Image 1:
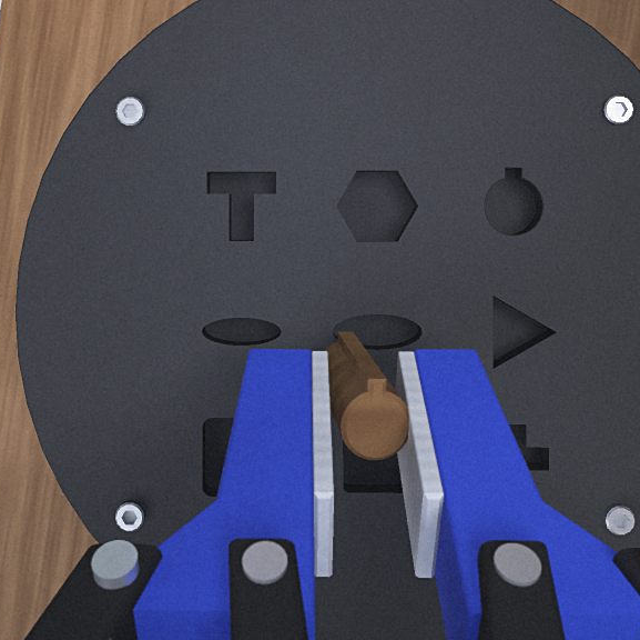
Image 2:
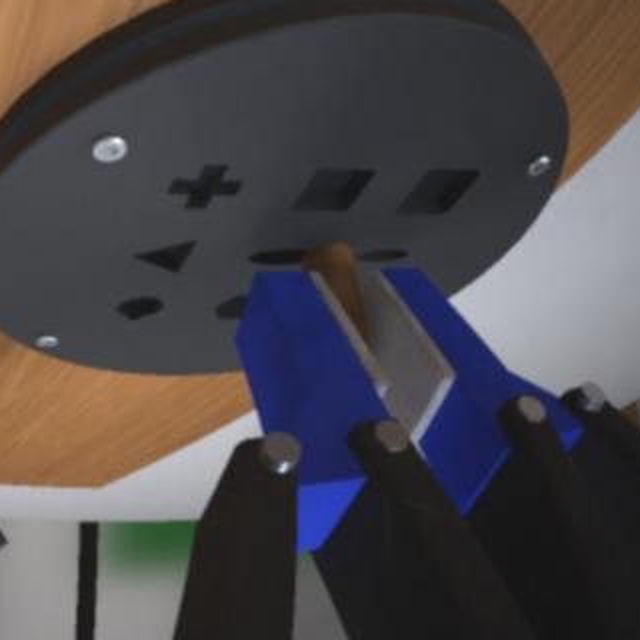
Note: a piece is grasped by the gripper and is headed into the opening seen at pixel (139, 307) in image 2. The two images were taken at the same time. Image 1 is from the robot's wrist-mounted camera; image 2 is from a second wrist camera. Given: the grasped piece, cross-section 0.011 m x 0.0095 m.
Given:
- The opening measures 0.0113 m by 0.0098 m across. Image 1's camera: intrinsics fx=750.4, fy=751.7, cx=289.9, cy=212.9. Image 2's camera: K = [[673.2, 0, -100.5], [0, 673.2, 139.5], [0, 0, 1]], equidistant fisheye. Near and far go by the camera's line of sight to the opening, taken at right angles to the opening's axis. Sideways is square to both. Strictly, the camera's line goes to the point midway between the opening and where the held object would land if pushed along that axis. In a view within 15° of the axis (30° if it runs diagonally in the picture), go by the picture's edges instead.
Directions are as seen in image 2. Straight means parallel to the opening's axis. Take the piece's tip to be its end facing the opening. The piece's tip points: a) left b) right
b
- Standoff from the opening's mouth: 2.9 mm
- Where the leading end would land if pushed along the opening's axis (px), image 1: (343, 364)
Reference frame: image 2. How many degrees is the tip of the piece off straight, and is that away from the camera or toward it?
8°, away from the camera
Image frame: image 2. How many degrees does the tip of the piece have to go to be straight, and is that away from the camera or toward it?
8°, toward the camera
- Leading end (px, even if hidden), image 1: (344, 368)
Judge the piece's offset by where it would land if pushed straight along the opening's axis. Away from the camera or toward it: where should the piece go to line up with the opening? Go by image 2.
Away from it
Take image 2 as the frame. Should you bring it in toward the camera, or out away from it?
Out away from it
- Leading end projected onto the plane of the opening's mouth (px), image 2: (322, 241)
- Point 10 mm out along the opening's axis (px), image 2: (143, 354)
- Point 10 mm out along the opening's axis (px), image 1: (532, 204)
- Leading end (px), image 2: (326, 256)
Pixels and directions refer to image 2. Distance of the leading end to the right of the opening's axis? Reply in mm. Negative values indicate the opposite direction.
+37.3
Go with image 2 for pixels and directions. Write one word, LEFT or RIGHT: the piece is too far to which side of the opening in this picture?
RIGHT
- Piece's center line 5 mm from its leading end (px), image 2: (330, 279)
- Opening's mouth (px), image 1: (514, 206)
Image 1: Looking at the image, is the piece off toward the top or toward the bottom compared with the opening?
It's off toward the bottom of the image.
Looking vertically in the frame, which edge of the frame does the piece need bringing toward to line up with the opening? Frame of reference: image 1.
The top edge
